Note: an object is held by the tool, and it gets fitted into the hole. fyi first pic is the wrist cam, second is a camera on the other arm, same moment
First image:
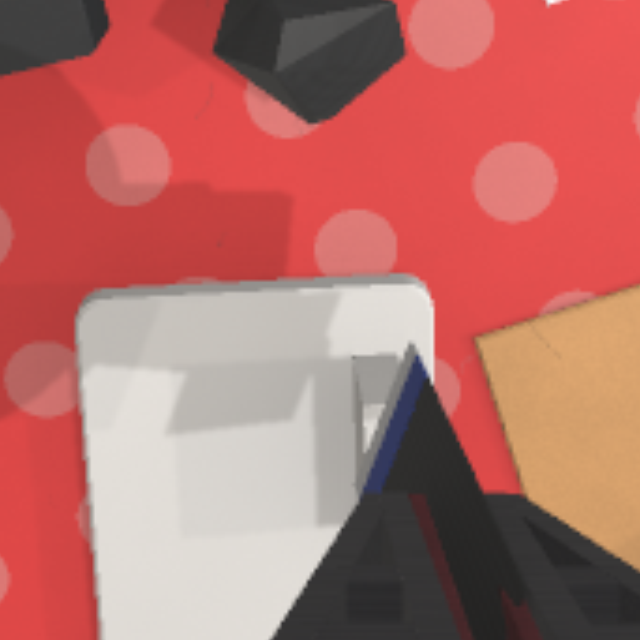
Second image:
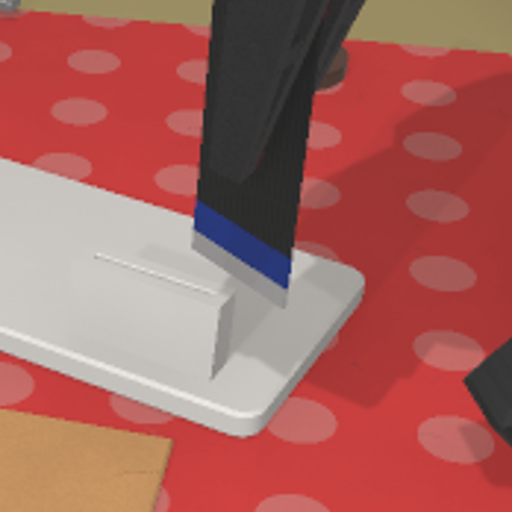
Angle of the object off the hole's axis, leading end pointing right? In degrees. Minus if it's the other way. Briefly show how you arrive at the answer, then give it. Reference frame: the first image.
Leading end at (383, 414)
10 mm back along its center line: (397, 452)
If it were straight, that would be at (393, 453)
The difference has a component of 4.5 px right
At about 7.74 px/mm, that's 4.5 / 7.74 = 0.6 mm
Its back end leans asin(0.6 / 10) = 3° that way, so its leading end points left
Final answer: -3
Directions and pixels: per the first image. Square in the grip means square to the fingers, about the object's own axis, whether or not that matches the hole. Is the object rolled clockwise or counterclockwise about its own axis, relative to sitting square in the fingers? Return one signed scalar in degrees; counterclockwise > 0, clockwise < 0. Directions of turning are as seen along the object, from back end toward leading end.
-19
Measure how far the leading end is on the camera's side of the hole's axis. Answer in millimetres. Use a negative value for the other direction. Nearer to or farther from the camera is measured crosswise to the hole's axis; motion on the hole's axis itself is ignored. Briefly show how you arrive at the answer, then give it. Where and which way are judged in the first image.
The first image: leading end at (383, 414), hole at (389, 495)
The second image: leading end at (237, 277), hole at (153, 274)
Let g be the gap along the axis, d the offset away from the first image's camera, and s the offset to the right in the first image
s ≈ 1.8 mm
In the first image it looks -10.3 mm out along the axis: 0.55 g + 0.84 d - 0.01 s = -10.3
In the second image it looks 0.6 mm out along the axis: 0.84 g + 0.12 d - 0.53 s = 0.6
Solving: g = 4.0 mm, d = -14.8 mm
Final answer: 14.8
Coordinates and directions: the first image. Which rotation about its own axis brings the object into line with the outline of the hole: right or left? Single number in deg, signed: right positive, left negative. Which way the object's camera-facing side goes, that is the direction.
-22
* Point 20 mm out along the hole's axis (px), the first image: (410, 585)
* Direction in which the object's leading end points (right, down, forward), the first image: [-0.09, -0.19, 0.98]
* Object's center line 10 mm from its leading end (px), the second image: (242, 228)
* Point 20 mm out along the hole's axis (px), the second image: (162, 172)
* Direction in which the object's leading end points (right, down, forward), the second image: [0.01, 0.75, 0.66]
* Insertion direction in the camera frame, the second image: [-0.02, 0.79, 0.62]
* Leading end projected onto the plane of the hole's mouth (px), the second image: (234, 297)
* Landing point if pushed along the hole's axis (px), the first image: (379, 399)
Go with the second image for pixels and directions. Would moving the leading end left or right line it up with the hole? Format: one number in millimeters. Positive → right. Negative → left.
-14.2
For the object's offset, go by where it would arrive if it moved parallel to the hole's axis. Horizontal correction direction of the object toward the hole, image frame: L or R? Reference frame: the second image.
L
